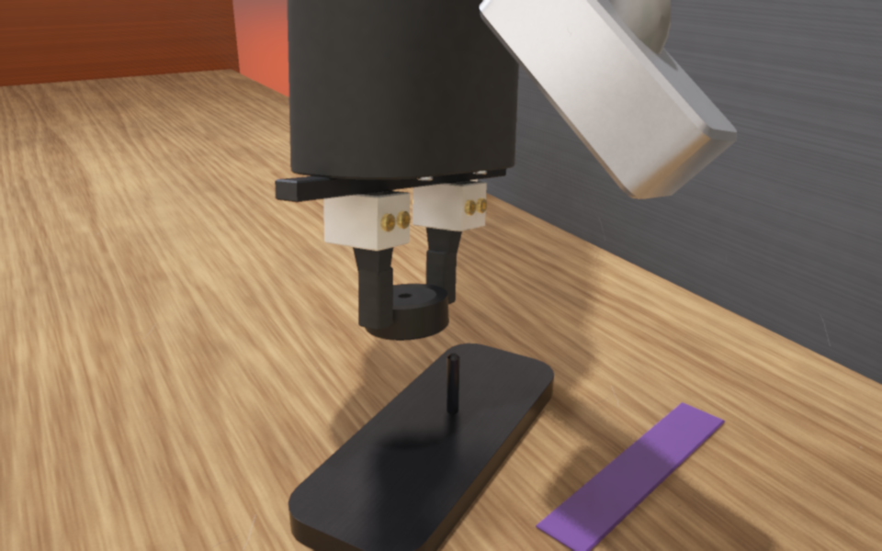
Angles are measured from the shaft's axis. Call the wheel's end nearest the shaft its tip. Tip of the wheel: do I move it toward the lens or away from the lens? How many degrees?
Away from the lens, 8°
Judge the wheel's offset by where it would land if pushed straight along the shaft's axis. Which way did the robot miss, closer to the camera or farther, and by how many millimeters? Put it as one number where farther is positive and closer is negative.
+12 mm
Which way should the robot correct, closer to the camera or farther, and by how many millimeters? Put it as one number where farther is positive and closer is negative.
-12 mm
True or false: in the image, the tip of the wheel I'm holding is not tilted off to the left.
True
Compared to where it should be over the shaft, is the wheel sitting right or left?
left
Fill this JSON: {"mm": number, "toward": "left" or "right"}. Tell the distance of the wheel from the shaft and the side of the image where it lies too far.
{"mm": 17, "toward": "left"}
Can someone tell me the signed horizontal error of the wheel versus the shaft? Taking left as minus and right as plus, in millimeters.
-17 mm
